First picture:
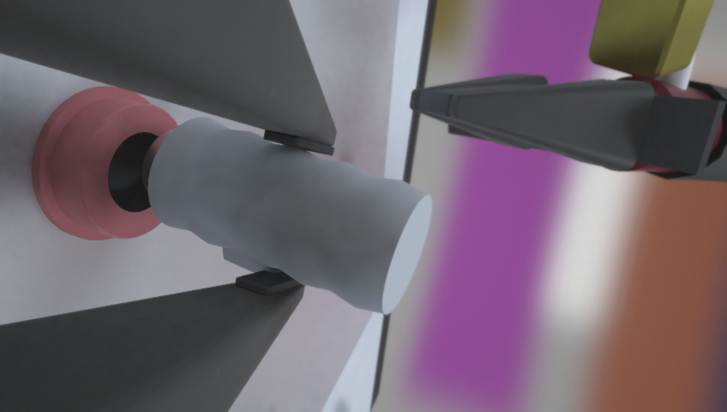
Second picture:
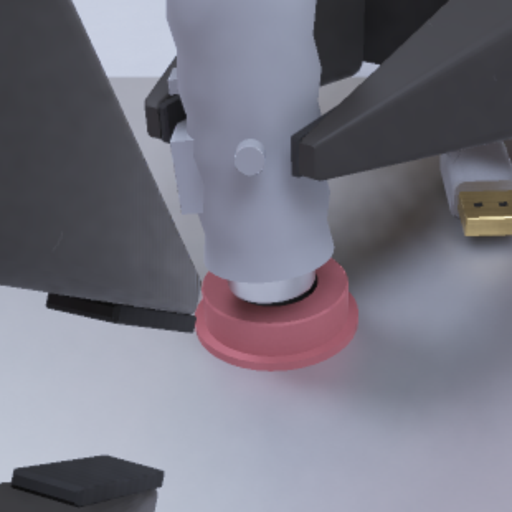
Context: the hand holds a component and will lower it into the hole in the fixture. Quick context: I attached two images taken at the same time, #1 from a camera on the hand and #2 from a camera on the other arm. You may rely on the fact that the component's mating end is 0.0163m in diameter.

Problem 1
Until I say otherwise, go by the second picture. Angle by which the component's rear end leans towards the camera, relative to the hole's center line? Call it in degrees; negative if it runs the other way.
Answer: -6

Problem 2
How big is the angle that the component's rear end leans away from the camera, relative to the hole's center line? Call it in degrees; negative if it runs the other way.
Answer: 6

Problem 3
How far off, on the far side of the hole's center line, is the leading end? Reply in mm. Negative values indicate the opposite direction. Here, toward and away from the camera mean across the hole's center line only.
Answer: -5.1

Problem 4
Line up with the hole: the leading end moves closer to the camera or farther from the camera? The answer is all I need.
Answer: Farther

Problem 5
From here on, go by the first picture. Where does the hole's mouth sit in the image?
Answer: (141, 172)

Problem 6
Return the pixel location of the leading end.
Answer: (172, 165)

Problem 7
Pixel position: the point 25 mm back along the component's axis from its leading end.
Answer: (270, 202)

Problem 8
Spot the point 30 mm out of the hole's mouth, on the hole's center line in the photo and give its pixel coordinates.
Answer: (270, 204)

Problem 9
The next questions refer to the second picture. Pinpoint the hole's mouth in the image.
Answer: (274, 281)

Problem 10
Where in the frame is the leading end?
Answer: (272, 282)

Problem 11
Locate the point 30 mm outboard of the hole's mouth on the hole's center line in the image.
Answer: (266, 134)

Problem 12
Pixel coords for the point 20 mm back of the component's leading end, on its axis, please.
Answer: (260, 180)

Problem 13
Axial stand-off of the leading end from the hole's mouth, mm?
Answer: 3.2 mm

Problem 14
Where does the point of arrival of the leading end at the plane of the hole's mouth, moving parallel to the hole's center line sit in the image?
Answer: (272, 297)

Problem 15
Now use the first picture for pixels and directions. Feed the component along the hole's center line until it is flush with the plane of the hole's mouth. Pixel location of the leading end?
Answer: (159, 162)
